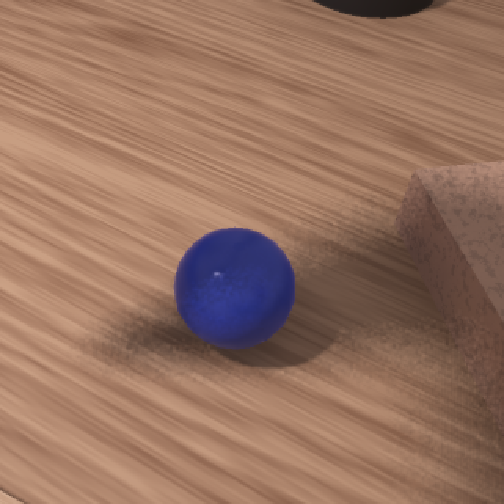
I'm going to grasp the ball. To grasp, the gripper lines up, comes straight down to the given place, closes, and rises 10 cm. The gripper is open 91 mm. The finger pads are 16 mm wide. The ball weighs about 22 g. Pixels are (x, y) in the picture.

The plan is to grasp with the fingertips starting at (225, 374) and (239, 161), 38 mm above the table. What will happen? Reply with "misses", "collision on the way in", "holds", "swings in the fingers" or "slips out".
slips out
